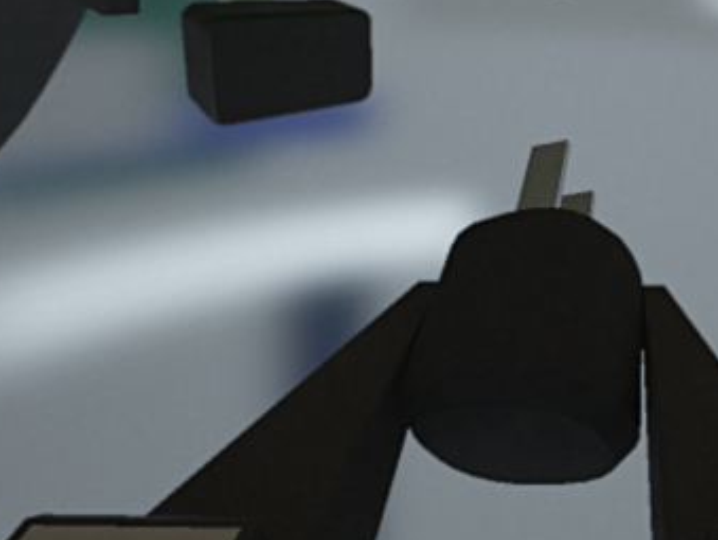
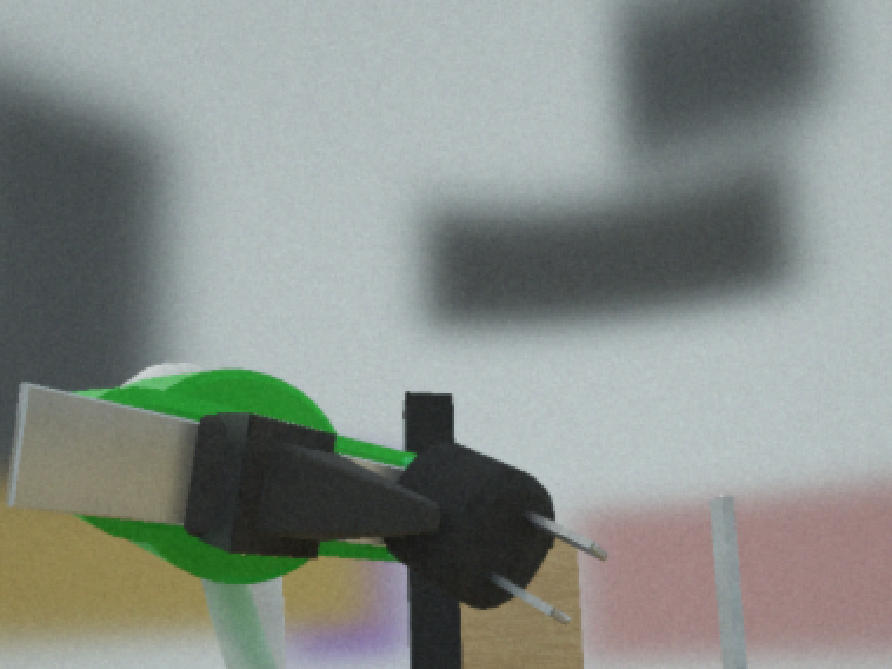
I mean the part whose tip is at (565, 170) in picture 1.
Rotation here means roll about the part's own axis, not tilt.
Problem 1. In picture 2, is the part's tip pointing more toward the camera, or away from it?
toward
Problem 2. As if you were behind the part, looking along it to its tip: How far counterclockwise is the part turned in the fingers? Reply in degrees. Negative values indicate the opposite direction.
19
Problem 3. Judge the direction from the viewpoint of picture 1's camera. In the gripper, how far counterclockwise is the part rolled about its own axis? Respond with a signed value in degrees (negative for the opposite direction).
19
